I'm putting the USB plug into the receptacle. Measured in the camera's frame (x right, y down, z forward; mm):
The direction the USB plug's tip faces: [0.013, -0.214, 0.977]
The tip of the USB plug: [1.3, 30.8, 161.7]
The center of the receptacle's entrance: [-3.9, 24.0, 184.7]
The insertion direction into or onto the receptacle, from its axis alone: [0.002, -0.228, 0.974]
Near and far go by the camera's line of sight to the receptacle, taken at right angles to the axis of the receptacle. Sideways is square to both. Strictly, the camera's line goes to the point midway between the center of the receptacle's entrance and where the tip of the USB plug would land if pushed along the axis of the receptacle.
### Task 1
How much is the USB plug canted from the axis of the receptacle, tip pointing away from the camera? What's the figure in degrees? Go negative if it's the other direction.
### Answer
0.8
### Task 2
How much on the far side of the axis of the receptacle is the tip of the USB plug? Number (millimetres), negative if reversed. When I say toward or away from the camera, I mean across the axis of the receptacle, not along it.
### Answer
1
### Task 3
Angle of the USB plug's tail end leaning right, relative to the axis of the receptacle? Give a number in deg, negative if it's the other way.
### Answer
-0.6
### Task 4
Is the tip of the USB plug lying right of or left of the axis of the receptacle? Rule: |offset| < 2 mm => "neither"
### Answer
right
